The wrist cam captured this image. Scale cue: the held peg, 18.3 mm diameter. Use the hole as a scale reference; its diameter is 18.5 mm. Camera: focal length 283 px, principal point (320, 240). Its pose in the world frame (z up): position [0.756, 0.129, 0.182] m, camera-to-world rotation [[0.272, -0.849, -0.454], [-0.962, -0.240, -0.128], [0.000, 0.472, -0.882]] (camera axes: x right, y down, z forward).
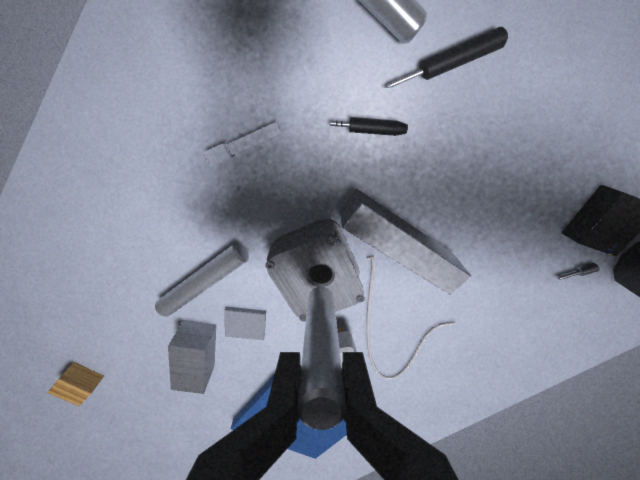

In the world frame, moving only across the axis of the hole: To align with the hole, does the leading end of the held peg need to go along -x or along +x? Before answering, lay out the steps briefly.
Move right ≈ -0.2 mm, along [0.28, -0.96, 0.00]
Move to the far side ≈ -5.1 mm, along [-0.96, -0.28, 0.00]
x: -0.2 × 0.28 + -5.1 × -0.96 = 4.8 mm
Answer: +x

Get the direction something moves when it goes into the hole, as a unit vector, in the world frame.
[0.00, 0.00, -1.00]

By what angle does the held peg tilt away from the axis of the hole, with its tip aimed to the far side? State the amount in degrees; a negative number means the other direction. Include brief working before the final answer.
Tip at (320, 297)
50 mm back along its center line: (321, 335)
If it were straight, that would be at (321, 355)
The difference has a component of 17.4 px to the near side
At about 1.27 px/mm, that's 17.4 / 1.27 = 13.7 mm
Its back end leans asin(13.7 / 50) = 16° that way, so its tip points to the far side
Answer: 16

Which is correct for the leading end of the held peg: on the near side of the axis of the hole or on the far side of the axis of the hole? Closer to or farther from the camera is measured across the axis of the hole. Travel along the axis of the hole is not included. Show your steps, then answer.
Tip at (320, 297), hole at (320, 275)
Gap along the axis ≈ 19.9 mm
Pushed straight in, it lands at (320, 280)
Its miss has a component of 5.3 px to the far side
Scale that way ≈ 1.05 px/mm
Offset = 5.3 / 1.05 = 5.0 mm
Answer: Far side

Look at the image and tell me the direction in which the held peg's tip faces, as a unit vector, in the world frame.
[-0.26, -0.07, -0.96]

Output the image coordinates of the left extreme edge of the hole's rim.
(308, 275)

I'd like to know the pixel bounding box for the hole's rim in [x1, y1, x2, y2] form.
[308, 265, 332, 285]

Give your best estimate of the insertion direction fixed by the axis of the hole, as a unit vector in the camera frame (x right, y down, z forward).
[0.00, -0.47, 0.88]
